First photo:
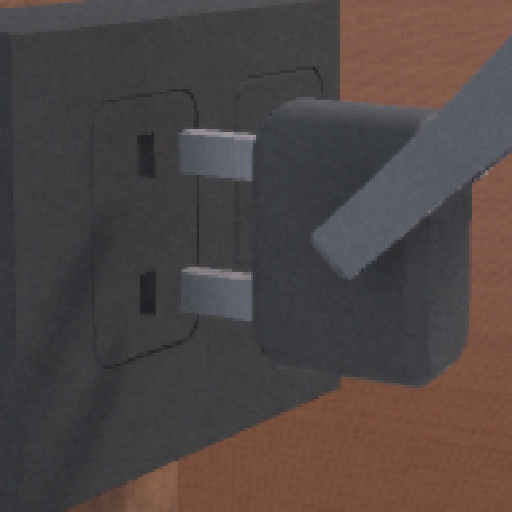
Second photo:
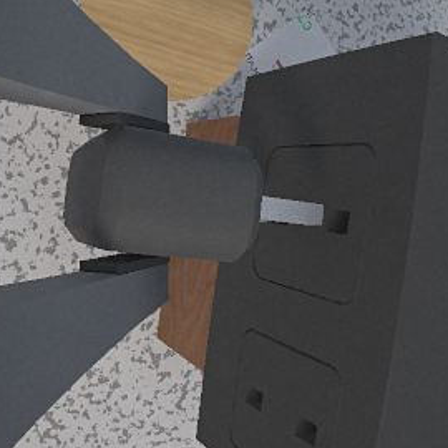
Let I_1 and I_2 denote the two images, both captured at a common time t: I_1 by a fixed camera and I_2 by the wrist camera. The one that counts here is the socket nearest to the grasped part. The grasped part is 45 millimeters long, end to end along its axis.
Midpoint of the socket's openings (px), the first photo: (147,225)
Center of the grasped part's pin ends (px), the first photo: (182,219)
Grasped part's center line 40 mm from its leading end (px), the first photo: (421,247)
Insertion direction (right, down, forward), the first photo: [-0.85, -0.04, 0.52]
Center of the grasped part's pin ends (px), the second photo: (286,214)
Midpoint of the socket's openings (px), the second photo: (307,217)
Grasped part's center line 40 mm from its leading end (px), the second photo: (104,190)
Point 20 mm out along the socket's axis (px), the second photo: (228,205)
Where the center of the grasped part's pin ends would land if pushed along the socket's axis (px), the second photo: (310,218)
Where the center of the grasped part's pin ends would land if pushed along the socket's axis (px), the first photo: (147,217)
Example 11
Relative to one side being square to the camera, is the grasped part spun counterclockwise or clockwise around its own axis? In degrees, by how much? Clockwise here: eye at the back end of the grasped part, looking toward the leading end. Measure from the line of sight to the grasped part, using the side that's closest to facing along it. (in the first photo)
Counterclockwise, 14 deg
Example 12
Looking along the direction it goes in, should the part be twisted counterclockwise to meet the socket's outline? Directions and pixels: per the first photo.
No.
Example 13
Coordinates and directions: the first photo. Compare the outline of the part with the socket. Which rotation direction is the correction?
Clockwise
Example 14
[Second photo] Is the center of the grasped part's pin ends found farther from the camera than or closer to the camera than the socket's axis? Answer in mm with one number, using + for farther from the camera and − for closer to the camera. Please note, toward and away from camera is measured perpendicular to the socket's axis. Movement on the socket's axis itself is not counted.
-1.4
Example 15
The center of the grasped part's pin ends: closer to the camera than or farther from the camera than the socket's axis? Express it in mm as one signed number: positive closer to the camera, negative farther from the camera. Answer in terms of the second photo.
+1.4
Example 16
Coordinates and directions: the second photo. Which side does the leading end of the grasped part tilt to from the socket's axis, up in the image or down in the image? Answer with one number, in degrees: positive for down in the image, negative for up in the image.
-1
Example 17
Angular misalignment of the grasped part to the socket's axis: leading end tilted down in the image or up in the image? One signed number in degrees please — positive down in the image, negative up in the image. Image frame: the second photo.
-1
